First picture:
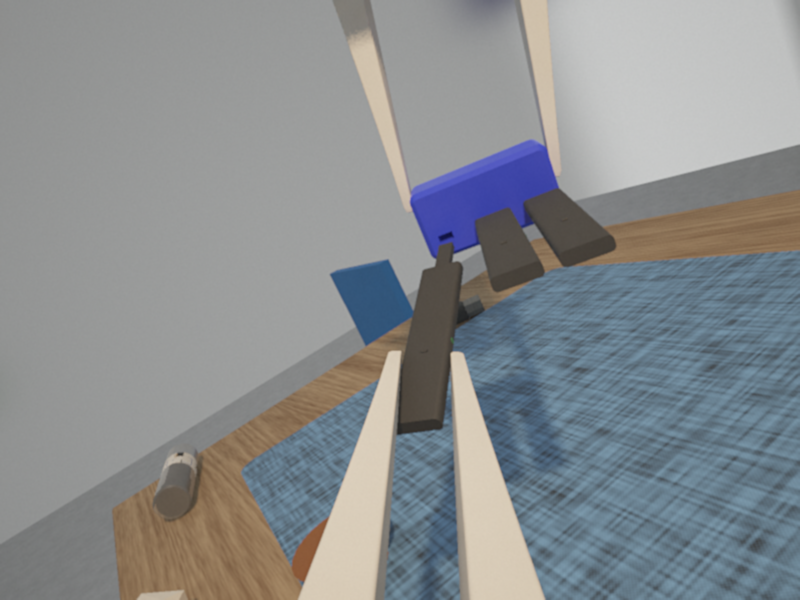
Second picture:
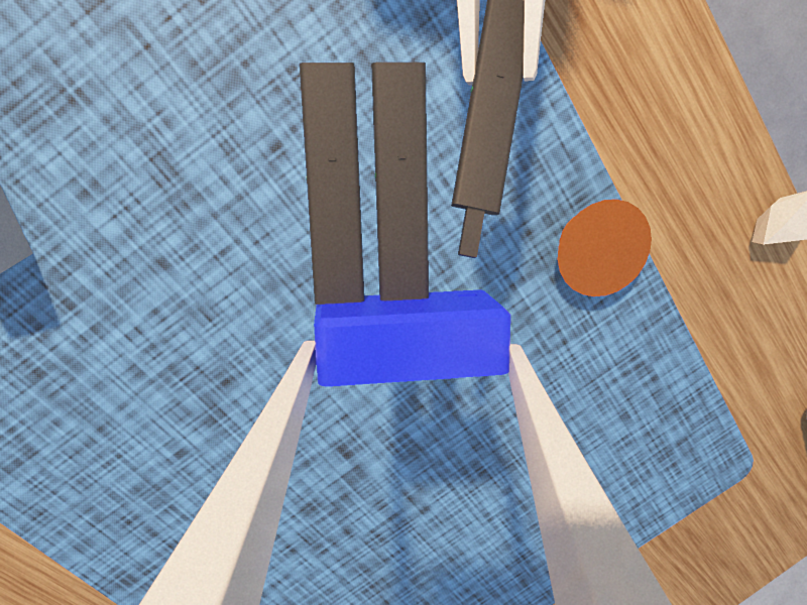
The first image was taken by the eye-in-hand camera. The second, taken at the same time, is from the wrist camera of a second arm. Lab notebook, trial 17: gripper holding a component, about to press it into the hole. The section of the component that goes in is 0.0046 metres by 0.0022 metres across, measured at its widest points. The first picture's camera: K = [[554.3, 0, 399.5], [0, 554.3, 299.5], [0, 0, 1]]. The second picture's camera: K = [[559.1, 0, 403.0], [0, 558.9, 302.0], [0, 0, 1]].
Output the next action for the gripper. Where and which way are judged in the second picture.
Tilt the component's rear end 10 deg left and 19 deg toward the camera, pivoting on its tip. Then push it straight in.

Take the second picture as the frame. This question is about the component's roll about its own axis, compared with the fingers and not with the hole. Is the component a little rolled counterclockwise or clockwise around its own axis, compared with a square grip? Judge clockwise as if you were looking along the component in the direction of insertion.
counterclockwise

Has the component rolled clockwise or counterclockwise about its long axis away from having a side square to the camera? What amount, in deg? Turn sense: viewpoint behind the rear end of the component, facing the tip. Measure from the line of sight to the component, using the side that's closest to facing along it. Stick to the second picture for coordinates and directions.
counterclockwise, 13 deg
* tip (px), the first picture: [446, 245]
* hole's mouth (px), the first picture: [446, 237]
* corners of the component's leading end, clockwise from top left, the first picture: [438, 244], [452, 241], [454, 246], [441, 250]
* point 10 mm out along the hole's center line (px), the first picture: [446, 245]
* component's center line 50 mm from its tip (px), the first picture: [426, 364]
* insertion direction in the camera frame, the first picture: [0.06, -0.37, 0.93]
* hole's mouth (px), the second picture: [467, 295]
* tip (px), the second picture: [467, 256]
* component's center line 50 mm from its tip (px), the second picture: [499, 70]
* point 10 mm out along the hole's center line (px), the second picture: [467, 257]
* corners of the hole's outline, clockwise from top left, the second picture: [456, 294], [475, 293], [477, 295], [458, 296]
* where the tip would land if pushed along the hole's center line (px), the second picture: [467, 295]
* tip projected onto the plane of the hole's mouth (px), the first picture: [446, 237]
